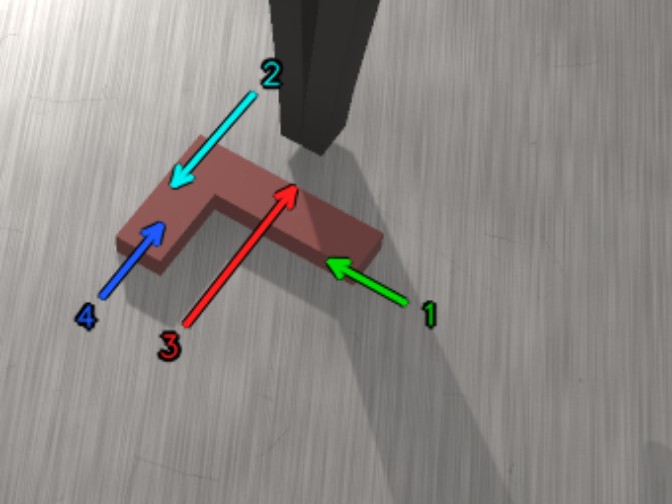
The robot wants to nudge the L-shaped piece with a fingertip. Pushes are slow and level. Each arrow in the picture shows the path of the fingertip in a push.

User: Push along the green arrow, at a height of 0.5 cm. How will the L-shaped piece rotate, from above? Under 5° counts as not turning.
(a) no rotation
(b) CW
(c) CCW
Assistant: a

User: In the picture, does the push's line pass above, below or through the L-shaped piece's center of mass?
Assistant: Through it

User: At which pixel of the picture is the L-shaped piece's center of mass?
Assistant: (242, 213)

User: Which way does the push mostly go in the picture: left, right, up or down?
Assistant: left

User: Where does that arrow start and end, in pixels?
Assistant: From (404, 302) to (330, 261)
